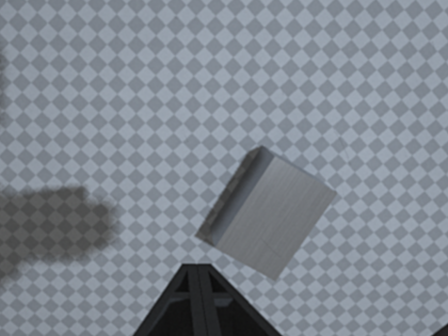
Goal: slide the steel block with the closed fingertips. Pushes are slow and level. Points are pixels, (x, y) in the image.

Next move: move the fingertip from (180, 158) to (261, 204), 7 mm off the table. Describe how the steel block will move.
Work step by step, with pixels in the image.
In the image, it goes mostly right.
The center of mass is at (268, 211). Projected to the push's height, it's at (264, 205).
The push's line passes through the center of mass.
Pushing right, through the center of mass, slides it with almost no turn.
Answer: It slides along with almost no turn.
